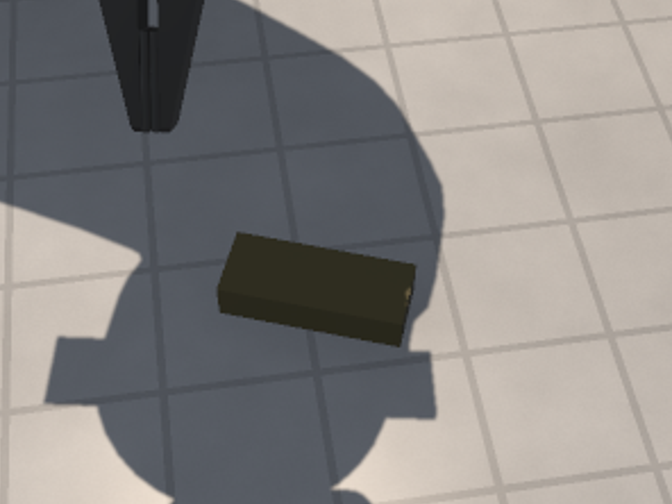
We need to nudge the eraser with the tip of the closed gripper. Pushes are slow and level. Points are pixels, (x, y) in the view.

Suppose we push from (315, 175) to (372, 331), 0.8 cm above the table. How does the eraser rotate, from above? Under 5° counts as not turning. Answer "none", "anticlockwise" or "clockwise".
clockwise
